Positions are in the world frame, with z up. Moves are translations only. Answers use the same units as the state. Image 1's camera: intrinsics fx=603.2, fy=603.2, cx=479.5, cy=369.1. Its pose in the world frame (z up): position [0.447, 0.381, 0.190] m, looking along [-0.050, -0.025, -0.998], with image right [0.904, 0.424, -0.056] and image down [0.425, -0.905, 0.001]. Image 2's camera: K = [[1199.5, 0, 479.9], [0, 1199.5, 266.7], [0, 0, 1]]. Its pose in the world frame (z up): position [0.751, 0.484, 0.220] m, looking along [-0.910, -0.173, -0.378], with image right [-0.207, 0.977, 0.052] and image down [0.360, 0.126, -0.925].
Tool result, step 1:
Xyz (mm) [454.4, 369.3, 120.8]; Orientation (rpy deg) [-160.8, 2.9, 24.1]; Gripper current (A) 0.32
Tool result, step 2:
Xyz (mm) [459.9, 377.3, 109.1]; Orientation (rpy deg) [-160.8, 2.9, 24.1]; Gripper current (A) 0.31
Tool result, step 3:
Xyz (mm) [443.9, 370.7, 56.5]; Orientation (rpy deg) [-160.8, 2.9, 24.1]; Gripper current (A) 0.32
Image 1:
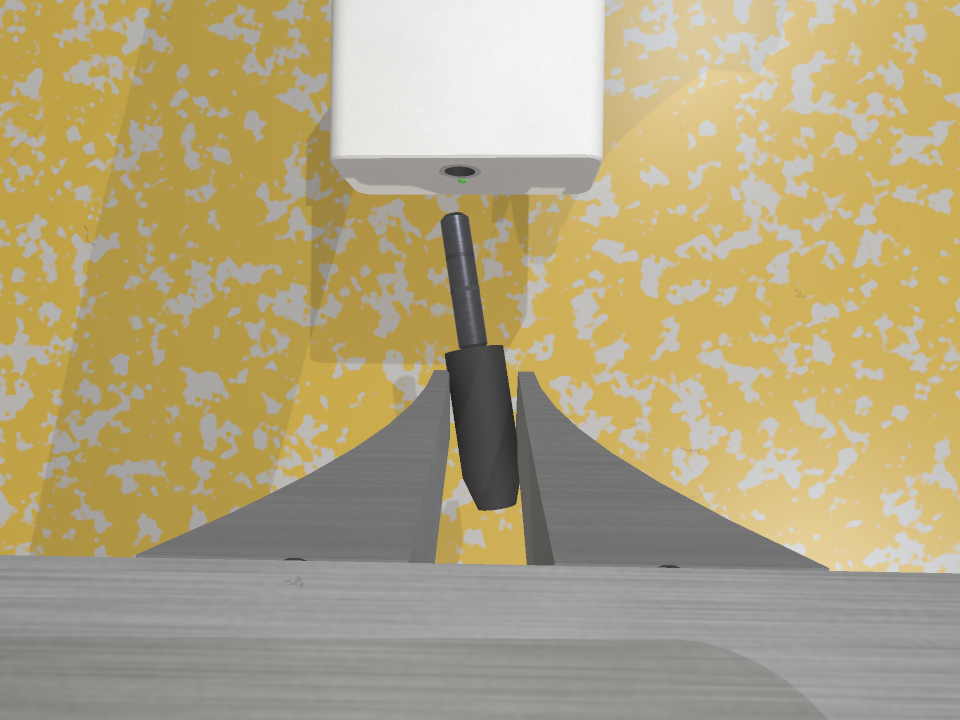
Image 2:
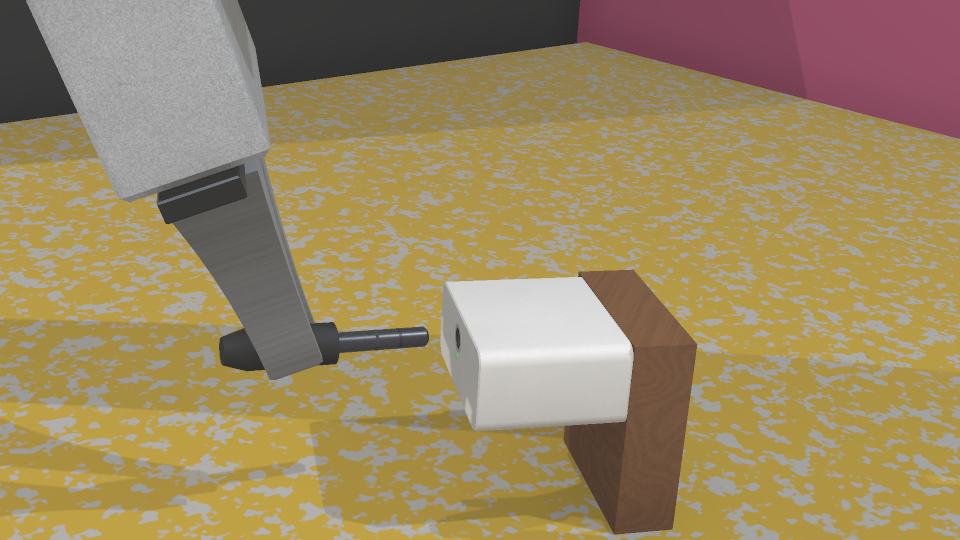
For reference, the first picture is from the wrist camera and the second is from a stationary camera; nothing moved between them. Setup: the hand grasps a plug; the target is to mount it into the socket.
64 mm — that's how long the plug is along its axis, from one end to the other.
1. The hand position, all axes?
[443.9, 370.7, 56.5]
